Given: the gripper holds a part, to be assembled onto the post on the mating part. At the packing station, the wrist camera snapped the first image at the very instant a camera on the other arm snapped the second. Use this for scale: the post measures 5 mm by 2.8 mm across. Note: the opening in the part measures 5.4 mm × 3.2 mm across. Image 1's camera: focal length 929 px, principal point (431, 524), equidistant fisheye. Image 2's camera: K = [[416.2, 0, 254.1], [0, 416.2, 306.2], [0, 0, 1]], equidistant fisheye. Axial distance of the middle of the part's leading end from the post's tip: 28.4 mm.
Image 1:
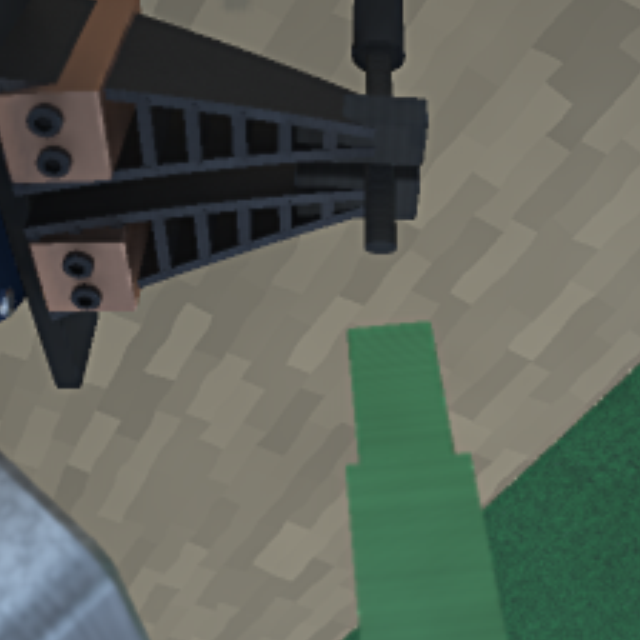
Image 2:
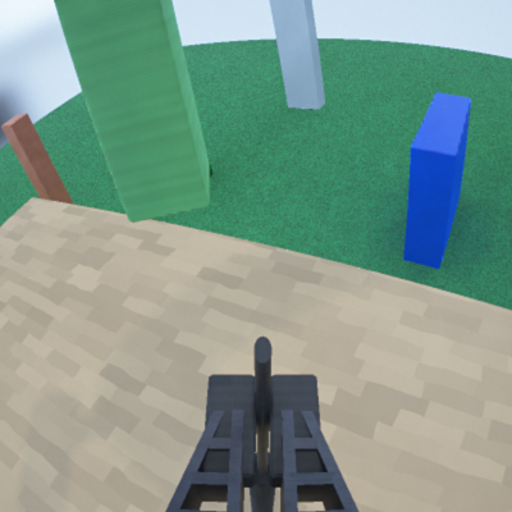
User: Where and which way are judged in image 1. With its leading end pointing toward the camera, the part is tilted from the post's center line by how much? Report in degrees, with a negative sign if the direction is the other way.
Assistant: -7
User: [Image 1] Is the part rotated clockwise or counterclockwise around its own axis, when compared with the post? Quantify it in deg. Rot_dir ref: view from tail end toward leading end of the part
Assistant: 6° counterclockwise
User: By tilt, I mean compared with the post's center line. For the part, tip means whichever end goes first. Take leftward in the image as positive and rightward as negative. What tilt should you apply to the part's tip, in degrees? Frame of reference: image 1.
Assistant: -4°
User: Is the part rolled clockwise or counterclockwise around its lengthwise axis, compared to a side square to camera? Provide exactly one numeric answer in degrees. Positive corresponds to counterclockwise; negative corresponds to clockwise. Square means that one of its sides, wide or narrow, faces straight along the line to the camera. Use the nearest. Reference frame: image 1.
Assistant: -3
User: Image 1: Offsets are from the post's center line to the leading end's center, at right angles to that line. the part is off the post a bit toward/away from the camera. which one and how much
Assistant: toward, 9 mm
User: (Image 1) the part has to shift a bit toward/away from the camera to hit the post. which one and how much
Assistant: away, 9 mm
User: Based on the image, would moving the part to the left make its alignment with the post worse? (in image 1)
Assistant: No
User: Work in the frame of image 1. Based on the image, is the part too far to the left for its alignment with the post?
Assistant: No
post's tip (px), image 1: (380, 247)
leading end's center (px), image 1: (390, 347)
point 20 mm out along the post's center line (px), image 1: (382, 346)
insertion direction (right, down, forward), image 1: [-0.05, -0.87, 0.49]
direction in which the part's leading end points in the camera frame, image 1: [-0.12, -0.79, 0.60]
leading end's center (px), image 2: (172, 190)
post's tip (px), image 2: (262, 349)
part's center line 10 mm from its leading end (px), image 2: (146, 103)
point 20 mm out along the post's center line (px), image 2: (262, 250)
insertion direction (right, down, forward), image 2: [0.02, 0.65, 0.76]
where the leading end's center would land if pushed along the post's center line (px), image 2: (201, 347)
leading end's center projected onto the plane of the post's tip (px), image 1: (386, 201)
